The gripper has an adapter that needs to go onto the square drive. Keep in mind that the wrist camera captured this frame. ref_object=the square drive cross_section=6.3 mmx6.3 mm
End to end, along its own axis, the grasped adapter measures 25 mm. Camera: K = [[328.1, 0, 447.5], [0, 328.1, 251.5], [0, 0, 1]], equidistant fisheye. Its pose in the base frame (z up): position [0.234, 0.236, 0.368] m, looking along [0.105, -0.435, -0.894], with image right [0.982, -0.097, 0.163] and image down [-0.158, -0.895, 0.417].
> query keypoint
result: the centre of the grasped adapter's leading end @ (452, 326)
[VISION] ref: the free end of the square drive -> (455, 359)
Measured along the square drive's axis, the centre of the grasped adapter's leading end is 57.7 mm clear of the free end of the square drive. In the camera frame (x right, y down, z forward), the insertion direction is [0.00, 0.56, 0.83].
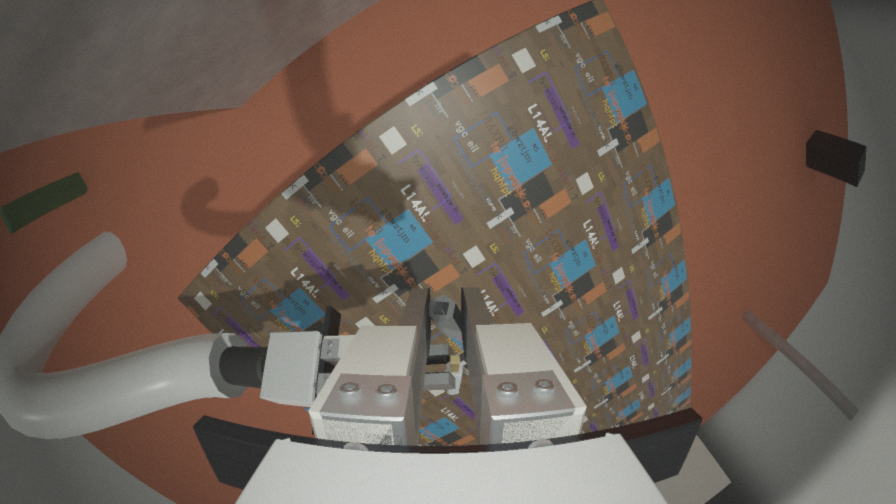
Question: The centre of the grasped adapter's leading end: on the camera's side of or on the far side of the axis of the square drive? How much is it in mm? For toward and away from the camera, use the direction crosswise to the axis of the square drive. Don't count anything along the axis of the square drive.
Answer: far side, 3 mm

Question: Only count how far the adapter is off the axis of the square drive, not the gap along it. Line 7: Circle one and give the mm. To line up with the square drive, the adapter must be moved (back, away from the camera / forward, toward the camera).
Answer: Forward, toward the camera, 3 mm

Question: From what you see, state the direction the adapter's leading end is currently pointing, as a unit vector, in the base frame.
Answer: [0.23, -0.86, -0.46]

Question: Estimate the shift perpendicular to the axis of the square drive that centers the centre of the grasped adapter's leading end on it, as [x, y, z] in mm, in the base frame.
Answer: [1.8, -1.8, 3.1]

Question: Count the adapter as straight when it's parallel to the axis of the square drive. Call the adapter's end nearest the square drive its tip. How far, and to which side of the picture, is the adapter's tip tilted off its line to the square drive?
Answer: 13° to the right

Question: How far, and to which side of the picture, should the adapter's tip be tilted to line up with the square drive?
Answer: 13° to the left

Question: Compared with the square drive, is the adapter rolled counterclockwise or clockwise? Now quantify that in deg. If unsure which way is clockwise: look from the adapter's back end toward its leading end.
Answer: clockwise, 13°

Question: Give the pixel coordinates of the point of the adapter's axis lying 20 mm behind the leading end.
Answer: (443, 312)

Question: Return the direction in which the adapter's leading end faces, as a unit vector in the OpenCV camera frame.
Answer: [0.23, 0.54, 0.81]

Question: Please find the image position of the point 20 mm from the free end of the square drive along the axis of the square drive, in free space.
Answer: (455, 351)

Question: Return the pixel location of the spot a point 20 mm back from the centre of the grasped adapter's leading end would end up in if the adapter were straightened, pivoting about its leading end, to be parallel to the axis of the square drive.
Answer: (453, 311)

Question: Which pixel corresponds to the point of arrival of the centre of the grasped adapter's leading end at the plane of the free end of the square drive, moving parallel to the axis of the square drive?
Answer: (451, 355)
